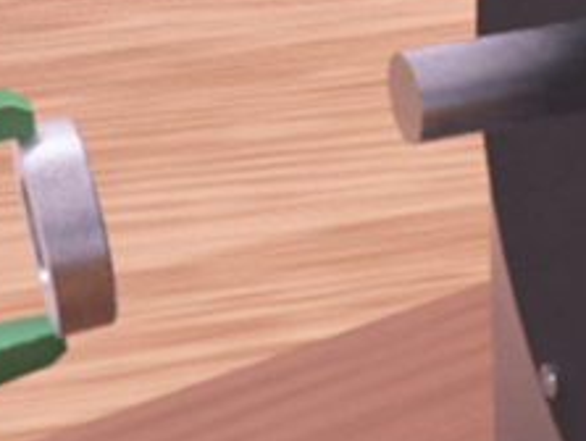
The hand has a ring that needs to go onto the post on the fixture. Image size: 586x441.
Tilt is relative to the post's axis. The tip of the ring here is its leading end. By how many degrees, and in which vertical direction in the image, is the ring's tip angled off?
2° up
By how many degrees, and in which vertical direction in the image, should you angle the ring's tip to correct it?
2° down
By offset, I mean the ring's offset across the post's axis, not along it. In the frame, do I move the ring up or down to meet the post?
up
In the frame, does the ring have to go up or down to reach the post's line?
It has to go up in the frame.
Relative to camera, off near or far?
Near
